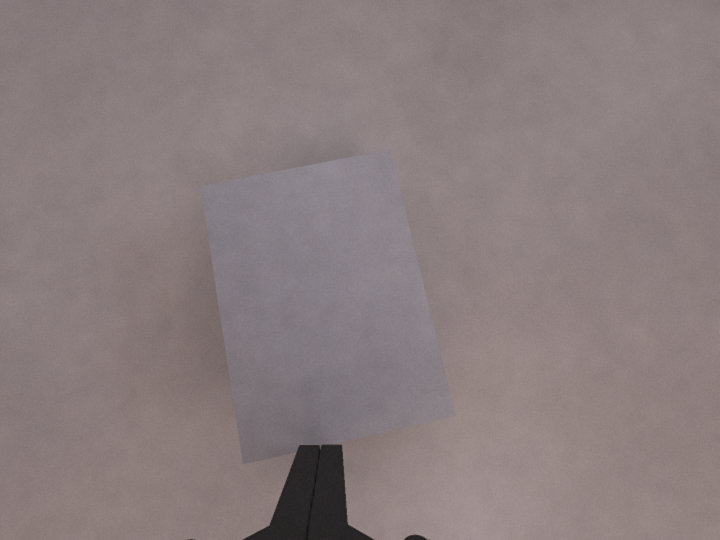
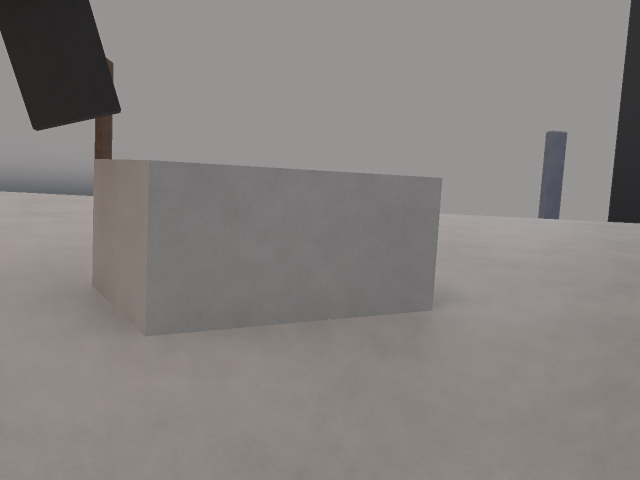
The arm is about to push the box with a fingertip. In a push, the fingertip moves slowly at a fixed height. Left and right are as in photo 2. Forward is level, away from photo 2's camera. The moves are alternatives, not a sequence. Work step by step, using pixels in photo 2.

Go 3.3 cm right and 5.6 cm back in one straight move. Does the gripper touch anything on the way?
Path of the gripper's tip: [78, 120] to [134, 102]
Height above the table: 5.2 cm to 5.2 cm
Nothing is in the way.
Answer: No.

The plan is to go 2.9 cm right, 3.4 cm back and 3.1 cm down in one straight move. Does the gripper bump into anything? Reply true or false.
Path of the gripper's tip: [78, 120] to [143, 249]
Height above the table: 5.2 cm to 2.1 cm
After 2.2 cm, a finger hits the box at [120, 160].
Answer: true

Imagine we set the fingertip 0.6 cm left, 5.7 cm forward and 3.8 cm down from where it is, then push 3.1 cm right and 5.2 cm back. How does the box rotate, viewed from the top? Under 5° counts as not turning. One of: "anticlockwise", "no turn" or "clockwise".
Center of mass: [261, 233]
Path: [122, 235] to [170, 258]
Looking along the push, its line passes 2.9 cm right of the center of mass.
Pushing on the right turns it counterclockwise.
Answer: anticlockwise

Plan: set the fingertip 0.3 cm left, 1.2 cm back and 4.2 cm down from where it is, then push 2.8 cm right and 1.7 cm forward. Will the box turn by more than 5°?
Center of mass: [261, 233]
Path: [48, 273] to [167, 269]
The line of the push goes through the center of mass.
That leaves almost no lever to turn it.
Answer: No

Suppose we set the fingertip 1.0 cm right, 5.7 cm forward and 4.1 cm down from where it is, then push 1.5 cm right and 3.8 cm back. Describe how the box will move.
Center of mass: [261, 233]
Path: [164, 244] to [181, 260]
Looking along the push, its line passes 2.3 cm right of the center of mass.
Pushing on the right turns it counterclockwise.
Answer: It slides, and turns counterclockwise by about 30° (seen from above).

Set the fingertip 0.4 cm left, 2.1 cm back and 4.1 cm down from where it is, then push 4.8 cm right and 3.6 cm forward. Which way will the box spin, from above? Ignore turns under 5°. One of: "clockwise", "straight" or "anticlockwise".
Center of mass: [261, 233]
Path: [25, 276] to [237, 265]
The line of the push goes through the center of mass.
That leaves almost no lever to turn it.
Answer: straight
